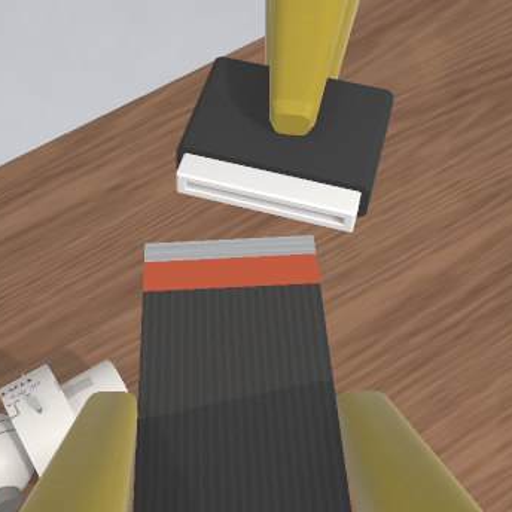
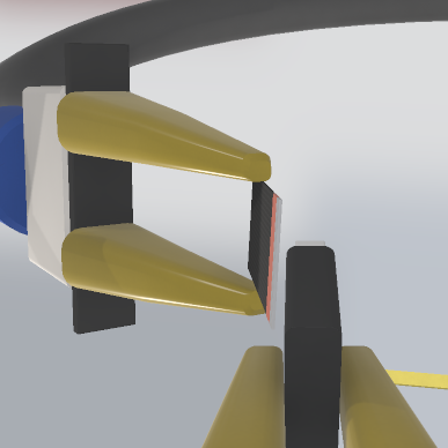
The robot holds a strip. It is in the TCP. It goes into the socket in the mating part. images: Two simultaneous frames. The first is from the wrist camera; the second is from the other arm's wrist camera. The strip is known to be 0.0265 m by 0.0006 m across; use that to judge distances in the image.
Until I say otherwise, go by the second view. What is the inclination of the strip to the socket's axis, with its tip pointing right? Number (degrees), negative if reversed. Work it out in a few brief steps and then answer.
Tip at x=276, y=265
50 mm back along its center line: x=252, y=223
If it were straight, that would be at x=281, y=167
The difference has a component of 28.4 px left
At about 3.82 px/mm, that's 28.4 / 3.82 = 7.4 mm
Its rear end leans asin(7.4 / 50) = 9° that way, so its tip points right
=> 9
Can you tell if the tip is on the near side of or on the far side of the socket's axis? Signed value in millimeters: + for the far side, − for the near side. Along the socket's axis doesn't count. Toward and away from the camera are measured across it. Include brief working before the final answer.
The second view: tip at x=276, y=265, socket at x=308, y=313
The first view: tip at x=228, y=240, socket at x=262, y=203
Let g be the gap along the axis, d the offset away from the second view's camera, and s the offset to the right in the second view
s ≈ -6.3 mm
In the second view it looks 9.7 mm out along the axis: 0.56 g - 0.83 d - 0.03 s = 9.7
In the first view it looks 7.3 mm out along the axis: 0.79 g - 0.1 d + 0.6 s = 7.3
Solving: g = 13.7 mm, d = -2.2 mm
=> -2.2
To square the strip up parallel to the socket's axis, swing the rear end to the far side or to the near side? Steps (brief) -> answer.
Tip at x=276, y=265
50 mm back along its center line: x=252, y=223
If it were straight, that would be at x=281, y=167
The difference has a component of 51.7 px to the far side
At about 3.45 px/mm, that's 51.7 / 3.45 = 15.0 mm
Its rear end leans asin(15.0 / 50) = 17° that way, so its tip points to the near side
=> Near side
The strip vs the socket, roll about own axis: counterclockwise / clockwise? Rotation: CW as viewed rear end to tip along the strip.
Counterclockwise
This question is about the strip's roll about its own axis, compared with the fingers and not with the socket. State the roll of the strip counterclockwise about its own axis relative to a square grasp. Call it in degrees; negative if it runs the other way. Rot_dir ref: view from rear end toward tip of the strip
4
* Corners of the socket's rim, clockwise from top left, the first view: x=185, y=182, x=343, y=219, x=342, y=225, x=185, y=188
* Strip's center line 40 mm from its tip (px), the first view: x=239, y=464
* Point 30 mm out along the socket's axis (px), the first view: x=213, y=352
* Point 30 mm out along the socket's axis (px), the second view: x=307, y=236
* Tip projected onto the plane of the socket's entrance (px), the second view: x=275, y=303
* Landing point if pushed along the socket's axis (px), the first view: x=251, y=177
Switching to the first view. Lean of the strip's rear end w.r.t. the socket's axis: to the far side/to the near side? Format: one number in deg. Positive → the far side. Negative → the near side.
-12
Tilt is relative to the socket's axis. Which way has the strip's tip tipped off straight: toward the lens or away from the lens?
Away from the lens, by 12°.
